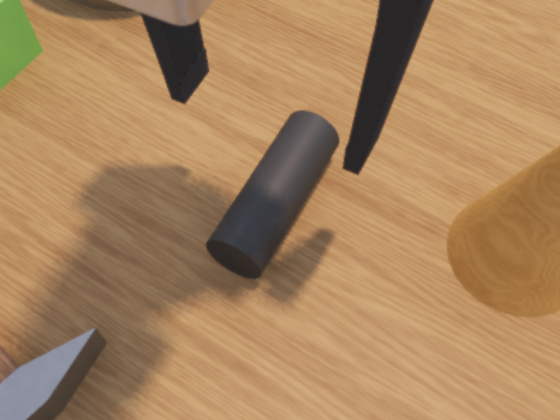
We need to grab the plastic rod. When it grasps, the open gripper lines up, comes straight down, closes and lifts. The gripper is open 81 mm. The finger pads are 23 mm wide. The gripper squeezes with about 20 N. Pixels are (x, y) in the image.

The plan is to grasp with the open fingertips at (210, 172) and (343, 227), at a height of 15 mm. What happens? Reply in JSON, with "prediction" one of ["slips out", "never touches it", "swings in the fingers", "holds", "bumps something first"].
{"prediction": "holds"}
